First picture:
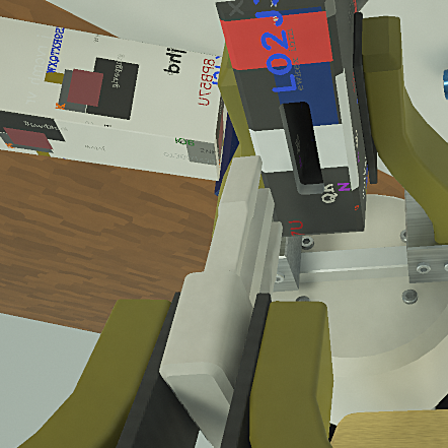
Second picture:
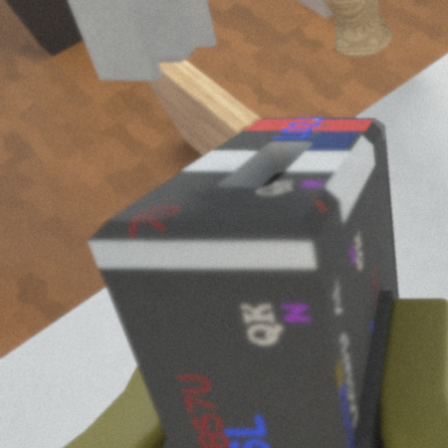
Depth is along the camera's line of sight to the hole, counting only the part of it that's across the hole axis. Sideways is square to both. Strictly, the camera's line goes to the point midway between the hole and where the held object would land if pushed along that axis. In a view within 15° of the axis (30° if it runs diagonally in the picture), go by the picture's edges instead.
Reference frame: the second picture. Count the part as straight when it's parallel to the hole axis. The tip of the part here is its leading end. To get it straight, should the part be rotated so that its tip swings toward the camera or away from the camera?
Toward the camera
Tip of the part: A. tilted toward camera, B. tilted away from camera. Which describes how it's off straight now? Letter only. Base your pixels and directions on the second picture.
B
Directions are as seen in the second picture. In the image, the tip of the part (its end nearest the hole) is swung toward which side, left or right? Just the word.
right
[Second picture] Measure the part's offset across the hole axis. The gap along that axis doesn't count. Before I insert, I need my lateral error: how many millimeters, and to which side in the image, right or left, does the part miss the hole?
8 mm, left
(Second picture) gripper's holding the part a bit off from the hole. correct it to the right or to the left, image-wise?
to the right
